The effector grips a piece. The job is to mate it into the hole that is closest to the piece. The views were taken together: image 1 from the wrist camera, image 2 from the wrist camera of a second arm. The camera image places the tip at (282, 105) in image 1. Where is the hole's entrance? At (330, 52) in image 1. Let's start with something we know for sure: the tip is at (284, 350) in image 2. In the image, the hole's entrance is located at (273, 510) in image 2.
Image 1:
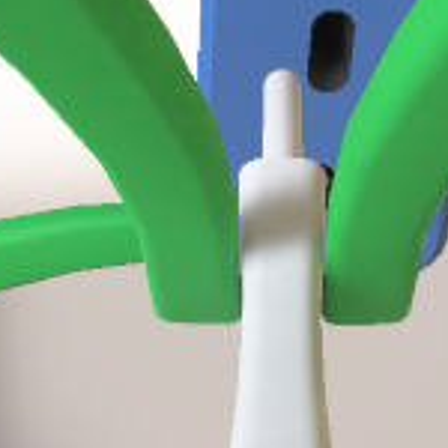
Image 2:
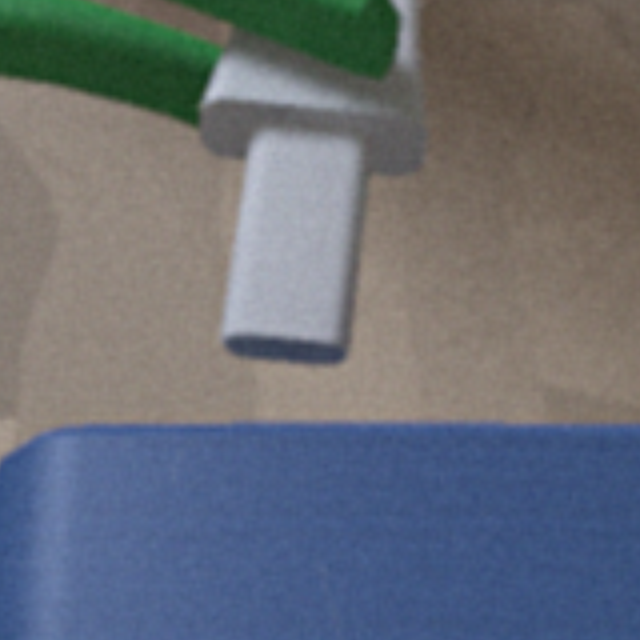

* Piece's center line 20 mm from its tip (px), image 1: (282, 244)
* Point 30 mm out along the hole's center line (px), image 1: (345, 225)
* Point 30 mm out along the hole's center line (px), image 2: (283, 162)
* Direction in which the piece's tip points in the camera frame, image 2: [-0.09, 0.93, -0.36]
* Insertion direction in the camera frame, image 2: [0.00, 0.93, -0.37]
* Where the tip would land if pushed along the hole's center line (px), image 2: (281, 476)
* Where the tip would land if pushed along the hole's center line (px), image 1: (281, 55)
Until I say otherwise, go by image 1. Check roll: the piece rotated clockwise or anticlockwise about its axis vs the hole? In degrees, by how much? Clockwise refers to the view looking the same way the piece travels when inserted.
4 deg anticlockwise
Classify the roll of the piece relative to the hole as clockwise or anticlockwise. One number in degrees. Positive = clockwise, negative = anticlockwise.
-4
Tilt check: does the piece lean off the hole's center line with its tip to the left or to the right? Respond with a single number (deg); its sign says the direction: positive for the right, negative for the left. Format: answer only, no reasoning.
+1
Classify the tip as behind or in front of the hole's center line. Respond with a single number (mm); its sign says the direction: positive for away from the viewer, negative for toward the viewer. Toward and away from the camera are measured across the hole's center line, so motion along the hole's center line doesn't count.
+0.1
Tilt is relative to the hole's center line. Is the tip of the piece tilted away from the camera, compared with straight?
No
